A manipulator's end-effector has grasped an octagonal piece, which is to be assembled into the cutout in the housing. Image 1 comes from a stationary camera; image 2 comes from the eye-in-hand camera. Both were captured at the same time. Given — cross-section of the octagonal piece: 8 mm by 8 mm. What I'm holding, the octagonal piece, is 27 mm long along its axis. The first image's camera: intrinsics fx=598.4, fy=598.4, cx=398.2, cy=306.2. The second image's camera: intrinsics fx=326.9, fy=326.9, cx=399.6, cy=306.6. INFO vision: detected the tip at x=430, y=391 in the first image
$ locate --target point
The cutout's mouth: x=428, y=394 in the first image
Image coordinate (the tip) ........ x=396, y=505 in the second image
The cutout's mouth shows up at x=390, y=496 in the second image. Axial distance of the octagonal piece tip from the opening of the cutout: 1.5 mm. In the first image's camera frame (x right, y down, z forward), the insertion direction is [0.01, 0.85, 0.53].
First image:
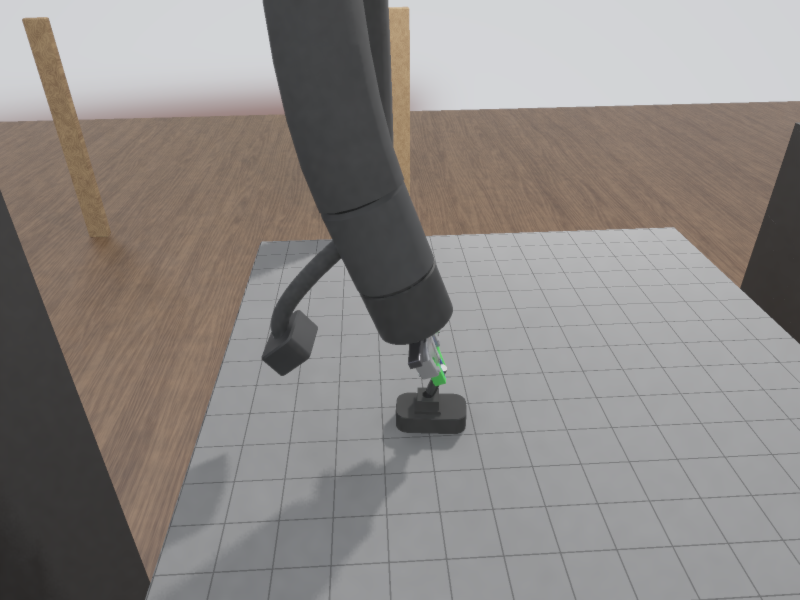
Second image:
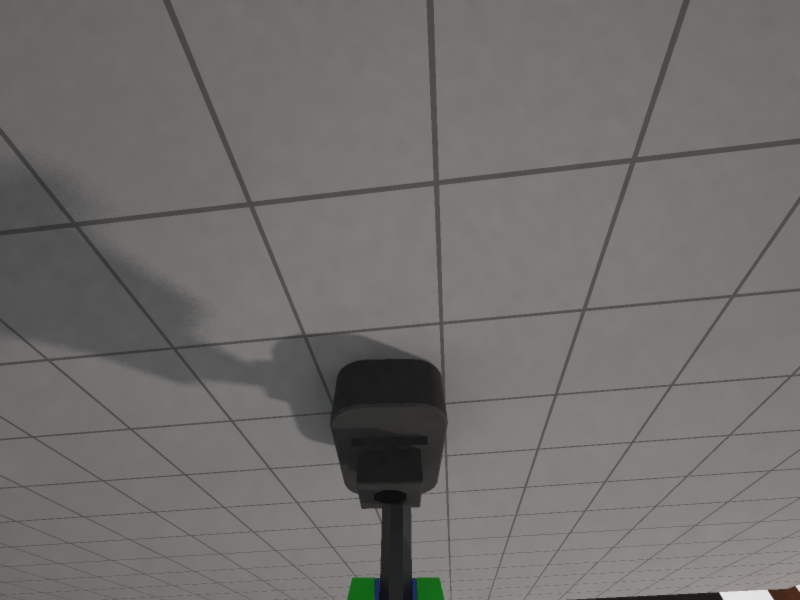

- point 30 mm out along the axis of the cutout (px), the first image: x=428, y=365
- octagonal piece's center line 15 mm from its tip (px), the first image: x=436, y=378
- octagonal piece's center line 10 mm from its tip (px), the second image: x=396, y=549
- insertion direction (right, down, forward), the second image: [-0.02, -0.64, 0.77]
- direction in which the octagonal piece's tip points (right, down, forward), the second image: [0.00, -0.85, 0.52]
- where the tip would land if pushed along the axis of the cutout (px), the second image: x=396, y=499
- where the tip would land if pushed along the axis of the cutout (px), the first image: x=430, y=393

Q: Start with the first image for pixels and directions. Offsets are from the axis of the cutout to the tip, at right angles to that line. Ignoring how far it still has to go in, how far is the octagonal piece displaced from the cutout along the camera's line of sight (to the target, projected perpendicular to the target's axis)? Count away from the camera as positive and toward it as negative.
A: +1.8 mm

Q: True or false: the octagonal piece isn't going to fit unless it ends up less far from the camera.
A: True

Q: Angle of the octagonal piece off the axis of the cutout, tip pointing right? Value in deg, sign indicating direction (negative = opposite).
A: -19

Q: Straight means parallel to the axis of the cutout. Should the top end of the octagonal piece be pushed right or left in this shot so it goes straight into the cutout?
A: Left.

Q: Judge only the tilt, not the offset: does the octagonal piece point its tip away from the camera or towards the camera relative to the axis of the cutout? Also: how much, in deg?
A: 1° away

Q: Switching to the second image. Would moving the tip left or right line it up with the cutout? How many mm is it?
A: 1.8 mm left

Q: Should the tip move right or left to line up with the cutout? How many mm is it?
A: 1.8 mm left
